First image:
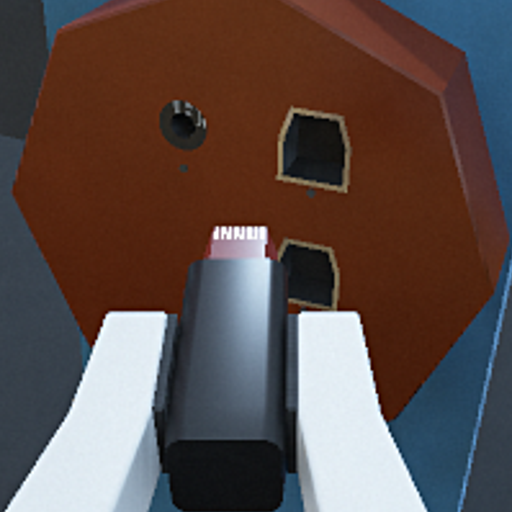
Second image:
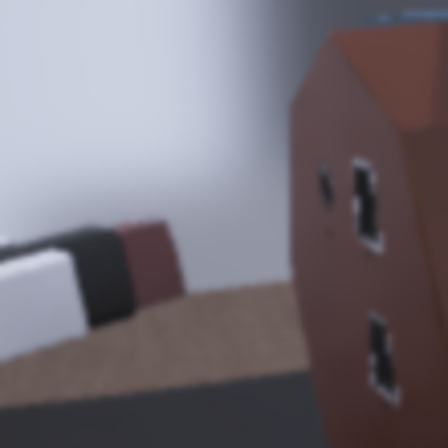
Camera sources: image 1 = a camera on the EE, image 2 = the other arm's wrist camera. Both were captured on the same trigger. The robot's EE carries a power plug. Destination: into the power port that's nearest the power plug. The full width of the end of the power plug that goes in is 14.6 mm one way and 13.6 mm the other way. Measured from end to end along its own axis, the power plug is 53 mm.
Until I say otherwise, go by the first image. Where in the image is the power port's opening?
[314, 149]
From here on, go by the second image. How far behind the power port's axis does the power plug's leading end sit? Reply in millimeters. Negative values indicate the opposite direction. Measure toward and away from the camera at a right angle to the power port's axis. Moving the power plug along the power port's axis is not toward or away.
2.0
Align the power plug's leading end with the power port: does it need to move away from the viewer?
No
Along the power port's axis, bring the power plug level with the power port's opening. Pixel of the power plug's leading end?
[366, 228]
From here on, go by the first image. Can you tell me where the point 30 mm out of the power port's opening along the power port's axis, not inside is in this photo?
[268, 210]
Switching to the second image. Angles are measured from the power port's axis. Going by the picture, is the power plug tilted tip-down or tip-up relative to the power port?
tip-up
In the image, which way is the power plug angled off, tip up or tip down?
Tip up
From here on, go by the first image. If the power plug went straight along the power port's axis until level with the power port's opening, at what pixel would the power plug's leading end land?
[307, 170]
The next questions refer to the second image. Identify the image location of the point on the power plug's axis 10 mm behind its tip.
[118, 268]
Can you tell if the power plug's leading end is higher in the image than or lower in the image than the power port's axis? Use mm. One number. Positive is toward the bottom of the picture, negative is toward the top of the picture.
4.8
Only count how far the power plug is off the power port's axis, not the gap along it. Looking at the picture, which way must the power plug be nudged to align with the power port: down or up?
Up
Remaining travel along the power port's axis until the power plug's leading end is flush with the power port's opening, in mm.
41.0 mm
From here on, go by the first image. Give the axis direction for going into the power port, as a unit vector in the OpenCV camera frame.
[0.31, -0.55, 0.77]
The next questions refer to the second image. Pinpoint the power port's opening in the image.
[365, 203]
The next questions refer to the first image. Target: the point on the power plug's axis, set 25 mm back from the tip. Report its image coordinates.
[235, 348]
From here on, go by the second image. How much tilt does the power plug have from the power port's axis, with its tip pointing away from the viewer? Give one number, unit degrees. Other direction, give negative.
17
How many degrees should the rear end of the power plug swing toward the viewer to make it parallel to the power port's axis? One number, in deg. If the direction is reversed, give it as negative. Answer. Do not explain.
-17
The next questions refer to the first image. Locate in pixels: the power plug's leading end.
[241, 259]
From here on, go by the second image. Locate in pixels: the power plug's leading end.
[164, 255]
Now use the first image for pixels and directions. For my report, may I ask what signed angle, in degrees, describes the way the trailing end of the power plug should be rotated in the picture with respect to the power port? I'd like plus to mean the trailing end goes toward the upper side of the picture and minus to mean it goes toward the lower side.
+6°
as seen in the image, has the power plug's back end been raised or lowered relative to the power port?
it's been lowered.
